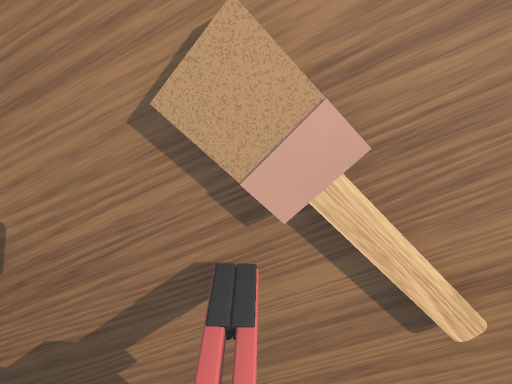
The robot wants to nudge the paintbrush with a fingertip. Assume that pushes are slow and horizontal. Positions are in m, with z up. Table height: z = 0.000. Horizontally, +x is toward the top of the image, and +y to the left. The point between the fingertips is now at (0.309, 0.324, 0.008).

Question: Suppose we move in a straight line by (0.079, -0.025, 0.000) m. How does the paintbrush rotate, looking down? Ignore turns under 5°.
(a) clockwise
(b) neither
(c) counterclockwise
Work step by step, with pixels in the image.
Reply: The push goes from (236, 271) to (296, 103).
In the image, it goes mostly up.
The center of mass is at (327, 189).
The push's line passes left of the center of mass.
Pushing up, left of the center of mass, turns it clockwise.
Answer: a

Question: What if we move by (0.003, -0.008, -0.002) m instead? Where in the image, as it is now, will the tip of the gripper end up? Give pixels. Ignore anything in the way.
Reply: (253, 264)

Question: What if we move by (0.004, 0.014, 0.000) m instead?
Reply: (208, 265)

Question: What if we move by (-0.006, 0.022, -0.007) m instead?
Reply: (197, 270)
